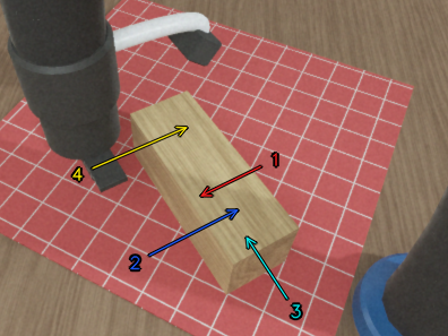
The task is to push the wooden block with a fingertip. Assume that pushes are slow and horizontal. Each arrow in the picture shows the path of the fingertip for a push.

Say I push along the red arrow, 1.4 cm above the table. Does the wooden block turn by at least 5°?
No
